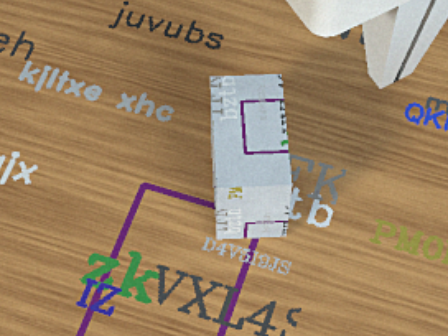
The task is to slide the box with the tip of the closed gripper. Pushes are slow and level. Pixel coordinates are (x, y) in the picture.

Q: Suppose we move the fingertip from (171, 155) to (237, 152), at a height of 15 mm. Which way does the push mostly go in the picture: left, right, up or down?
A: right

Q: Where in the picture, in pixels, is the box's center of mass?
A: (248, 157)

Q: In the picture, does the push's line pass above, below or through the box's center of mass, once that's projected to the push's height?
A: Above it

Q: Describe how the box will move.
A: It slides, and turns clockwise by about 35° (seen from above).
